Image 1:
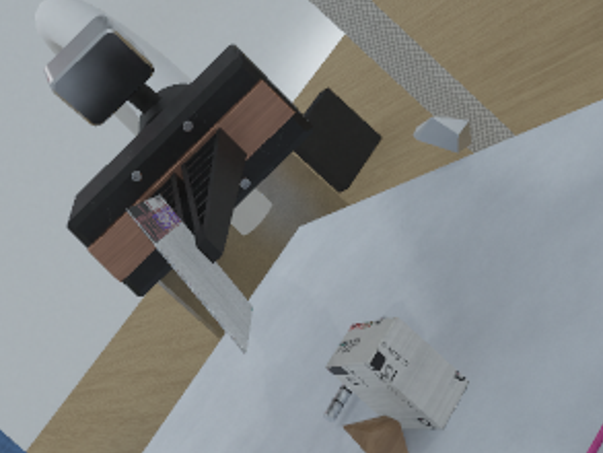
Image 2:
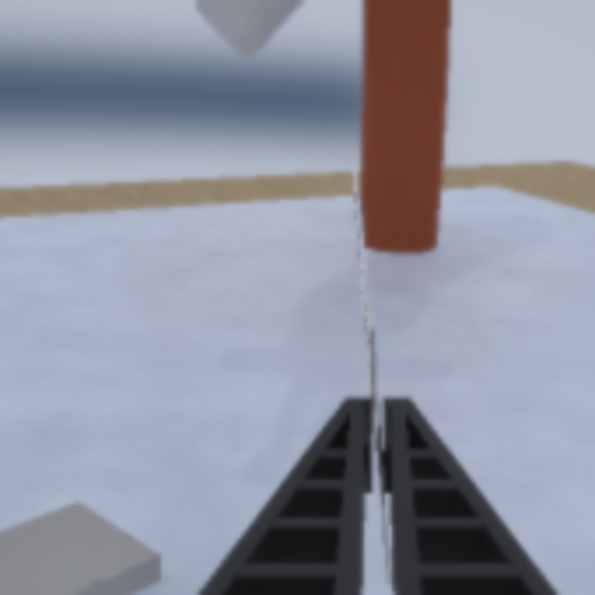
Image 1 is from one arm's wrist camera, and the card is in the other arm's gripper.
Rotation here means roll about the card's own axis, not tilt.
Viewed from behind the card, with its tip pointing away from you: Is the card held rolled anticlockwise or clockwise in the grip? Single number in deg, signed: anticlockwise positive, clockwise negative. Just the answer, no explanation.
3
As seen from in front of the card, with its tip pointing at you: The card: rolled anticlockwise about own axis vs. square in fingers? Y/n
no
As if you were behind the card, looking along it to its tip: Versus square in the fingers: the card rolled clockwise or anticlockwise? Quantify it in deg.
3° anticlockwise
